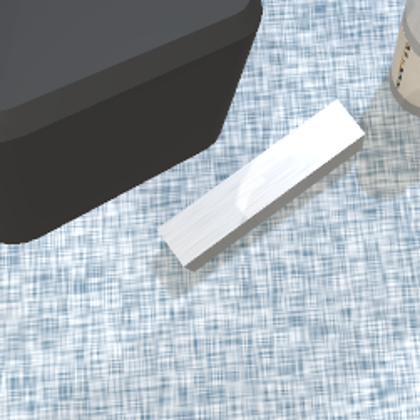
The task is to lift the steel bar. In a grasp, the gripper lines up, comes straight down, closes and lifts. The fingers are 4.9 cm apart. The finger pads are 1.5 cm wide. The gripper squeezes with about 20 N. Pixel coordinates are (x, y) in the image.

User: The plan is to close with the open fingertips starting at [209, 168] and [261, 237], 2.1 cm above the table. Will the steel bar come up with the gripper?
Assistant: Yes
